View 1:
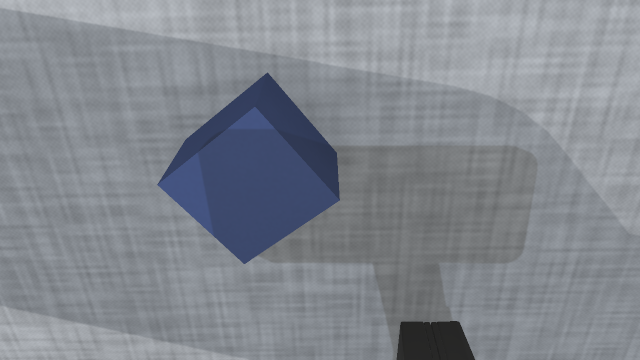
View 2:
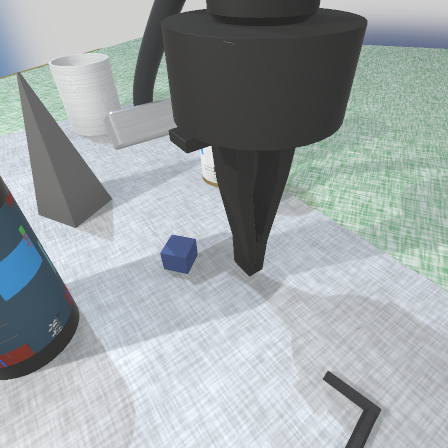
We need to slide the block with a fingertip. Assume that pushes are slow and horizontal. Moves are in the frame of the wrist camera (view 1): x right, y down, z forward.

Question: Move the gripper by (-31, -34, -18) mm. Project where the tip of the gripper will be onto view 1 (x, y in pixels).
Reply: (280, 205)

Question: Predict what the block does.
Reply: It slides along with almost no turn.
